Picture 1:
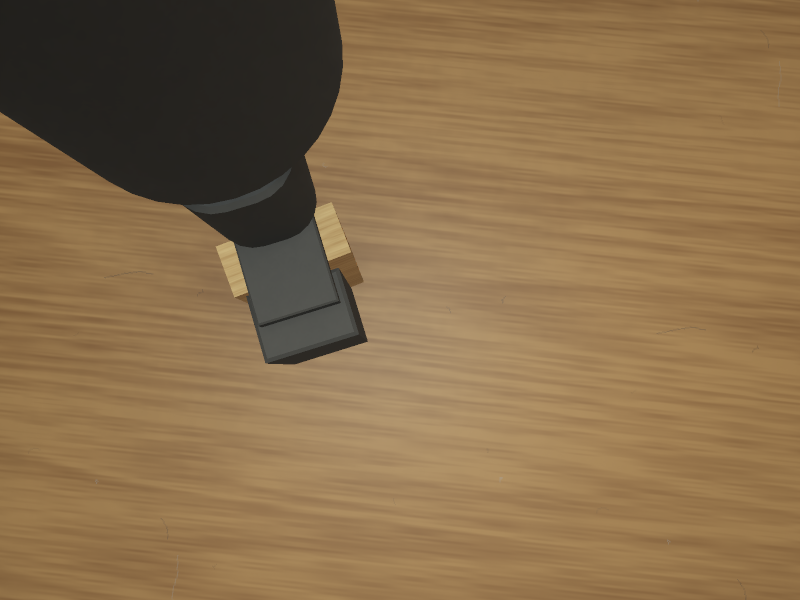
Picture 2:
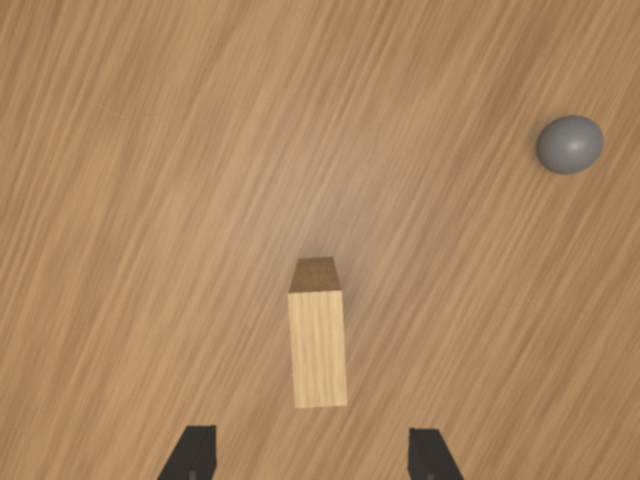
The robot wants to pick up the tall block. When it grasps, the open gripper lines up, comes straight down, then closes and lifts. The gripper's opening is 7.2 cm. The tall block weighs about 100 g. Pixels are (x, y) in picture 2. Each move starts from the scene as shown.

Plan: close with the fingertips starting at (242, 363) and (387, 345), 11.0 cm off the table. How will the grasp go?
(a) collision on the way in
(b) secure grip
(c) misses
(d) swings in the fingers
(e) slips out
c

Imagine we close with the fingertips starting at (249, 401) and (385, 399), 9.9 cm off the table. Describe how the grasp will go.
It's held firmly, and lifts cleanly.

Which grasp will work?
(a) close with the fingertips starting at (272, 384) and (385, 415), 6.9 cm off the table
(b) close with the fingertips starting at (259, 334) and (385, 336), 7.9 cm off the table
(b)

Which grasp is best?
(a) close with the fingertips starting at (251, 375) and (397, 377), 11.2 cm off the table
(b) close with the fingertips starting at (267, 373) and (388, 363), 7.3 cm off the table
(b)

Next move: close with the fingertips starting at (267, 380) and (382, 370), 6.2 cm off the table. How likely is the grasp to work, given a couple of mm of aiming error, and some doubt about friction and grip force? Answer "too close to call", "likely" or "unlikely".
likely
